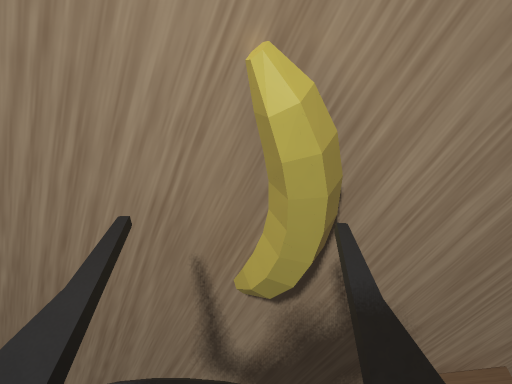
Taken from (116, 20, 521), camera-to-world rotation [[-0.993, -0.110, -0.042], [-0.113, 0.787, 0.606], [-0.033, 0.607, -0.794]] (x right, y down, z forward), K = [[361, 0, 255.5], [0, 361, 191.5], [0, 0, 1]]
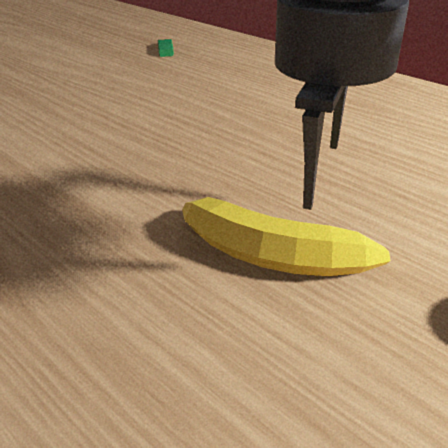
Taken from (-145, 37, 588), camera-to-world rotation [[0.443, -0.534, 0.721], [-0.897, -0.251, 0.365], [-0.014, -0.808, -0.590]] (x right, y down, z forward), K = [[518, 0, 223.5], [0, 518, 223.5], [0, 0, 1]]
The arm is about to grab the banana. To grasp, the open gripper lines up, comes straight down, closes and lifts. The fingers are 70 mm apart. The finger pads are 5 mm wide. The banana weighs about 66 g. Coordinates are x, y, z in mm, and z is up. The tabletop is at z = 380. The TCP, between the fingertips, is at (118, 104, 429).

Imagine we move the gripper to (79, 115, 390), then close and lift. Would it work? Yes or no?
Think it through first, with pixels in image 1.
Open fingertips: (246, 188) and (402, 193)
Their height above the table: 10 mm
Way in: clear.
The fingers overlap it by 17 mm from their tips.
Width at the pads: 31 mm
Once gripped, the pads press on it head-on.
Weight: about 66 g
Center of mass: (289, 208), 10 mm horizontally from the middle of where it's gripped
The pads can hold that.
Answer: Yes
